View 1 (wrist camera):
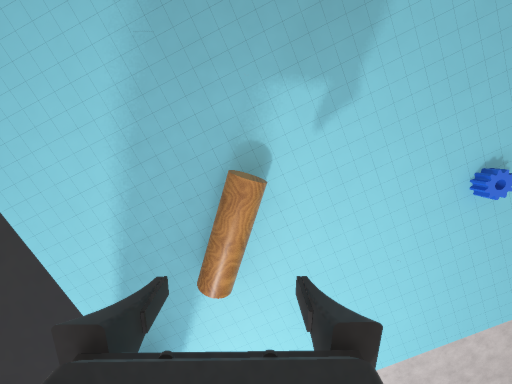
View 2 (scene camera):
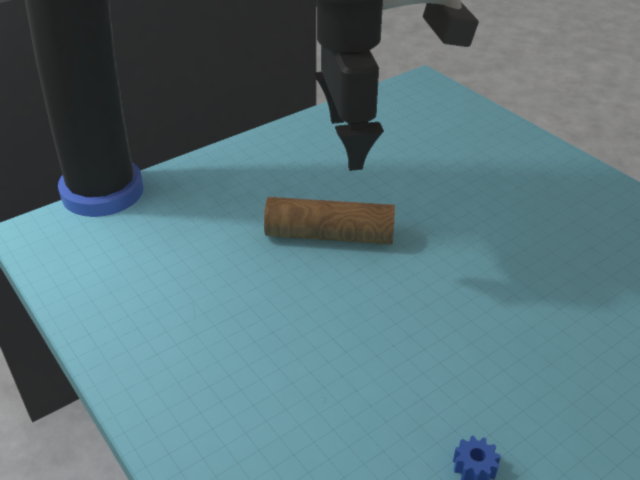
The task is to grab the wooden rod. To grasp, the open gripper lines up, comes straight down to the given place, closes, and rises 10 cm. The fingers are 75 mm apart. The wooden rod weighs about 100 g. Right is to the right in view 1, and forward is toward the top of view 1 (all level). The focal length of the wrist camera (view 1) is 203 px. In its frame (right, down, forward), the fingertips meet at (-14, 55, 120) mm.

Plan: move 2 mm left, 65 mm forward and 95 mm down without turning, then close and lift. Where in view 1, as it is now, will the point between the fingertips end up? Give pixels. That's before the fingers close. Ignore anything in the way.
(237, 162)

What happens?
The fingers miss it, and close on air.

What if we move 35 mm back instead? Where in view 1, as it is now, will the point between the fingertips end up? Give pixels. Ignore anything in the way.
(234, 333)

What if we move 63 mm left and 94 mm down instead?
(179, 225)
